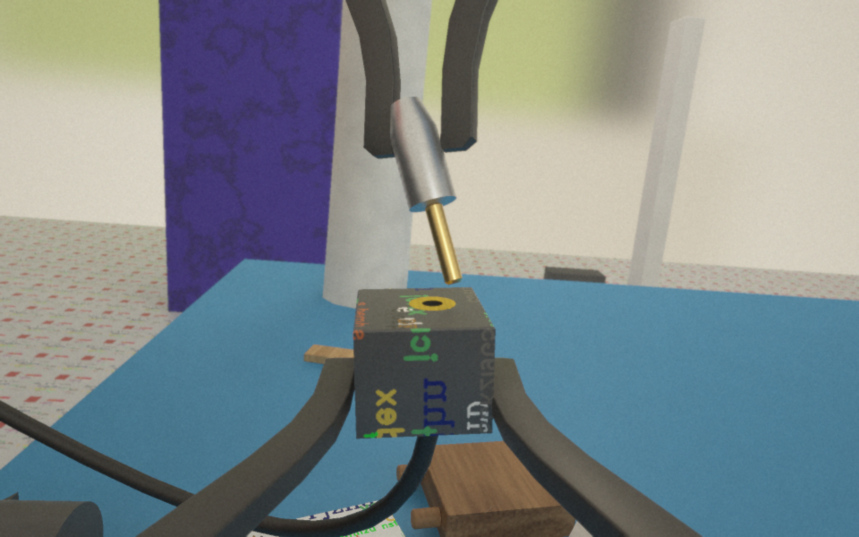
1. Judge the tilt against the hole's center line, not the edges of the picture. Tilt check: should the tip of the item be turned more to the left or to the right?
left

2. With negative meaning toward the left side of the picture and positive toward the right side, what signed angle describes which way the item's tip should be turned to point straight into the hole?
-16°

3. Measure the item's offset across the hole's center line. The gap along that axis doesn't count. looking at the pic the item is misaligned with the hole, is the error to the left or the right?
to the right

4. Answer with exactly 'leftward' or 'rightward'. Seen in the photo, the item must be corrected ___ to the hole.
leftward

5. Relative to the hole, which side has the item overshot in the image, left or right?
Right

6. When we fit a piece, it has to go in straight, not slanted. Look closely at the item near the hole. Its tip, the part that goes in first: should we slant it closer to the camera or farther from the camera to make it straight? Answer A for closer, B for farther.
B
